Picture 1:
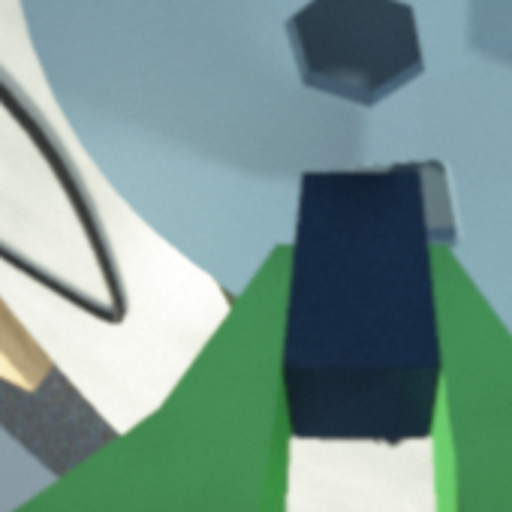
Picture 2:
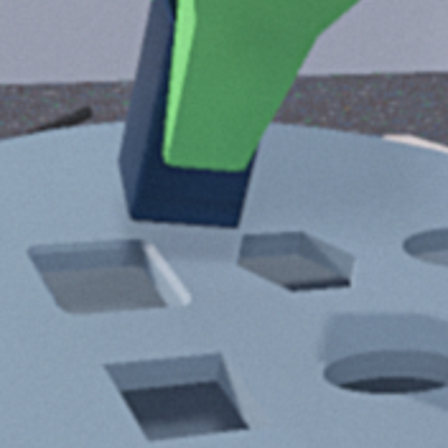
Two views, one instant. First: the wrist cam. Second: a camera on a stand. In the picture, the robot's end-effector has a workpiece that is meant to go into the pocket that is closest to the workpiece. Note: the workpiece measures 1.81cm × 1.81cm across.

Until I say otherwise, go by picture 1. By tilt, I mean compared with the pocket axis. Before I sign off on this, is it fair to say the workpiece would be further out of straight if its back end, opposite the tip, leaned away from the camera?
No
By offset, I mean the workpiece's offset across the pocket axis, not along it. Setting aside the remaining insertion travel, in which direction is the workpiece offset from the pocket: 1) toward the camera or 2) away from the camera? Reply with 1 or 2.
1
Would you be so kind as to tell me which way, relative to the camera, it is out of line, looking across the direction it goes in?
Toward the camera
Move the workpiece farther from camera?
Yes
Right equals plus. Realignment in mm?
5.6 mm
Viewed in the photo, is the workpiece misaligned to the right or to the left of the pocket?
Left
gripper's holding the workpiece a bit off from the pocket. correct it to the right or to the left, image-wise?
to the right
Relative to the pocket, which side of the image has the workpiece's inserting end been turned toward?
Left
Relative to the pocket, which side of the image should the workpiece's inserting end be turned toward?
Right
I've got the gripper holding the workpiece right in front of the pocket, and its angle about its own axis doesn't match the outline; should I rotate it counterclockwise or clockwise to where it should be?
Rotate it 12° counterclockwise.
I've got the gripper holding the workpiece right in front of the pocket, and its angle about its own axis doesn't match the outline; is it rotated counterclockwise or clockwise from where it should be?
It's rotated 12° clockwise from where it should be.
